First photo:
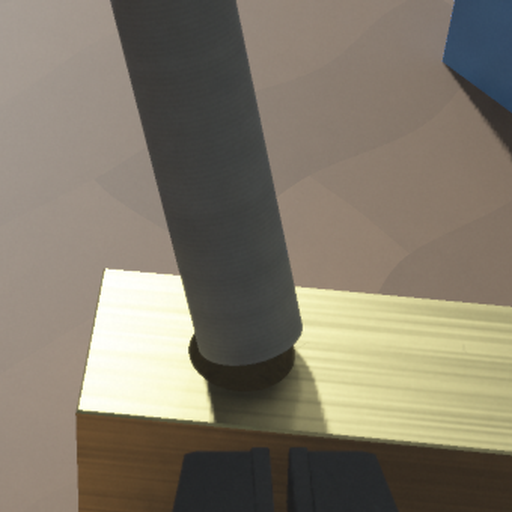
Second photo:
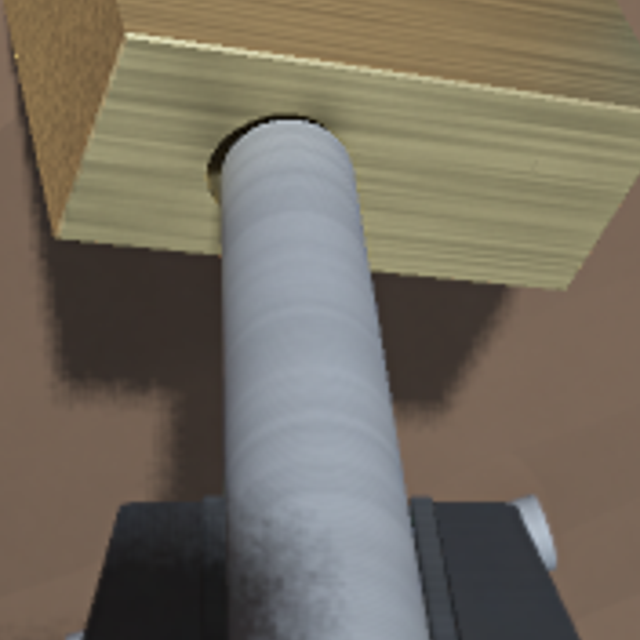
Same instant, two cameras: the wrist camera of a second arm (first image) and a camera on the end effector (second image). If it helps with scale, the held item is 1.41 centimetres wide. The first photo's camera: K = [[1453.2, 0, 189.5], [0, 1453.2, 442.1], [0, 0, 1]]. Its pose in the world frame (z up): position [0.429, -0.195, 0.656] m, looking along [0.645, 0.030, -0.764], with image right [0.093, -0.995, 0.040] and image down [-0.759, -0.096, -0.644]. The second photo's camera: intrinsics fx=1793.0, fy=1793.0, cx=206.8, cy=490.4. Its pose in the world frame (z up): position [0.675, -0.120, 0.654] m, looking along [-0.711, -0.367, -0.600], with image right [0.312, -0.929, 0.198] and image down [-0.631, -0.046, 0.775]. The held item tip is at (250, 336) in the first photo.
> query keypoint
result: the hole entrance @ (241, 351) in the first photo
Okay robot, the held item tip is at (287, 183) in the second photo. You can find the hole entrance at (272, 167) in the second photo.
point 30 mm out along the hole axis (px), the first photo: (259, 175)
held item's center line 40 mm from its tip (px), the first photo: (183, 47)
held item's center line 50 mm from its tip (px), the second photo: (309, 441)
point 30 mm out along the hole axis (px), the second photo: (341, 377)
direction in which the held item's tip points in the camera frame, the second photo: [0.00, -0.56, 0.83]
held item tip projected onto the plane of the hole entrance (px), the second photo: (281, 165)
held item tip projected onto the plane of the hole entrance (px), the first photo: (248, 350)
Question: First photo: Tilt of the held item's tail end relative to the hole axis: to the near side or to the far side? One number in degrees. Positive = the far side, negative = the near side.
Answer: 13.9
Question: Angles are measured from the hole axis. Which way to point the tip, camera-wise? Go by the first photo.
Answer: Away from the camera.
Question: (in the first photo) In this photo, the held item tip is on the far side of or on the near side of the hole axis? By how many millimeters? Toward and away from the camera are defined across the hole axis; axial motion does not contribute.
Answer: far side, 0.4 mm
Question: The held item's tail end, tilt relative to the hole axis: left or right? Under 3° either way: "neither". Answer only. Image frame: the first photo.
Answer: left
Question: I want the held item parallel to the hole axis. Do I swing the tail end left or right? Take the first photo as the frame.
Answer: right
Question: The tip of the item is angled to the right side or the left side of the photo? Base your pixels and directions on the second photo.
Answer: It is angled to the right side.
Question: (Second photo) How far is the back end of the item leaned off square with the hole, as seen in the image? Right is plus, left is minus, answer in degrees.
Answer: -5.7°
